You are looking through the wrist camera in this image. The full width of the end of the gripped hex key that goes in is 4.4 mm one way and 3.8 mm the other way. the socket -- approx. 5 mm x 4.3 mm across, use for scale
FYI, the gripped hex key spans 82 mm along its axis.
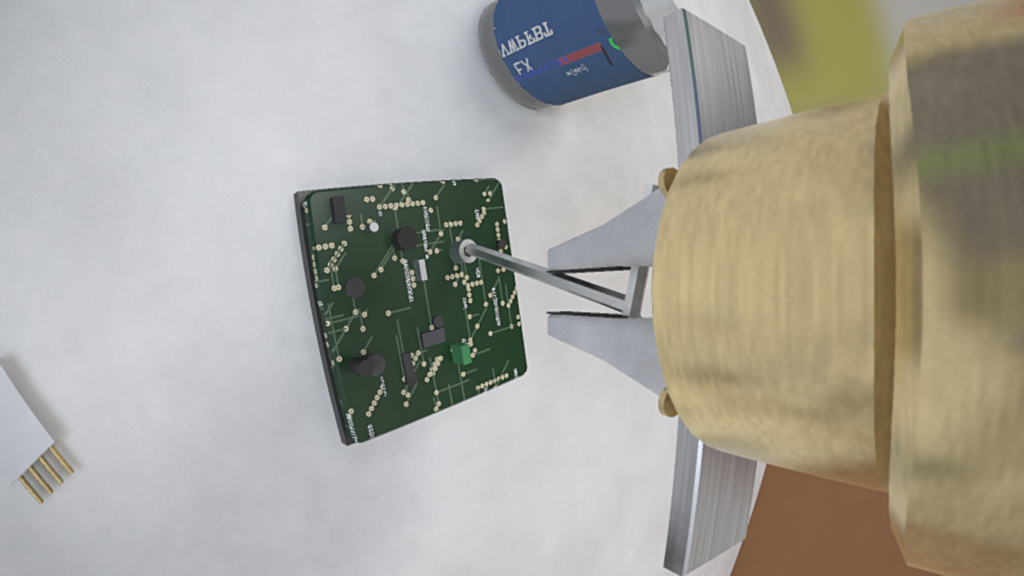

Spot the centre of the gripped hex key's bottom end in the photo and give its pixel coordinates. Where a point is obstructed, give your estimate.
(470, 248)
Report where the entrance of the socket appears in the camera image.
(468, 250)
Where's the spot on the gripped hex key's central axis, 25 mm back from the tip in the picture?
(506, 261)
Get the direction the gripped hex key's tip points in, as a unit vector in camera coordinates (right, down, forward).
[-0.54, -0.24, 0.81]
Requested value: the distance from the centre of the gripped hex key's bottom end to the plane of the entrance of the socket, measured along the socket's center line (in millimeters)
1
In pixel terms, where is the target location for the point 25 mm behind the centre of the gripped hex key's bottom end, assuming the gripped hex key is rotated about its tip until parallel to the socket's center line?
(518, 243)
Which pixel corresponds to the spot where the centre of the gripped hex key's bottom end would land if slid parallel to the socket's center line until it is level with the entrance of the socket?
(468, 249)
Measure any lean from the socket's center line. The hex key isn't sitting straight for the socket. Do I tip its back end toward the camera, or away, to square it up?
Away
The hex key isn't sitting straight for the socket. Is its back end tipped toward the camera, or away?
Toward
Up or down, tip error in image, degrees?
Up 12°
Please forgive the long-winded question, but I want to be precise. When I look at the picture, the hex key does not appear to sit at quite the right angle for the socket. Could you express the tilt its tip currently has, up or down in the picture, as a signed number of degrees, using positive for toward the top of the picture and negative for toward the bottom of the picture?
+12°
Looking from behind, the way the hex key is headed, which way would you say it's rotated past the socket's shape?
Clockwise.
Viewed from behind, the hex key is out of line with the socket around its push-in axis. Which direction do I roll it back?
Counterclockwise
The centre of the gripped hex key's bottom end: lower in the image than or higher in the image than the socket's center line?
Higher
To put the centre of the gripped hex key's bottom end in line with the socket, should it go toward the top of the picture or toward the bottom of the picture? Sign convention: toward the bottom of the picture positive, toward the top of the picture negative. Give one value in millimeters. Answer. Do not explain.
1
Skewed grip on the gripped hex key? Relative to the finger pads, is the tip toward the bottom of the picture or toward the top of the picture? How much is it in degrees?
14 degrees up
